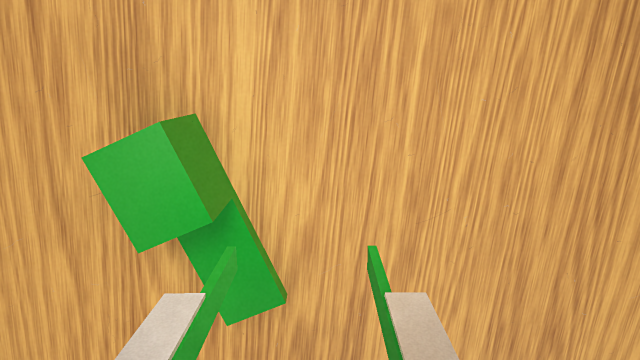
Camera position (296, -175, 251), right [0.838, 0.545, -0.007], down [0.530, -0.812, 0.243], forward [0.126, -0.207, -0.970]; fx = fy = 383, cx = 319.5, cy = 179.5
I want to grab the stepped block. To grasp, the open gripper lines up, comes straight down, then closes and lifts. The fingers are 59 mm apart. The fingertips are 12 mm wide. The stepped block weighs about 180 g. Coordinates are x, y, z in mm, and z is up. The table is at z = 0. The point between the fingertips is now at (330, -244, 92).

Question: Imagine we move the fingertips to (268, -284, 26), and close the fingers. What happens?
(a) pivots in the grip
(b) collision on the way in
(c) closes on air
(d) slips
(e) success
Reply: e
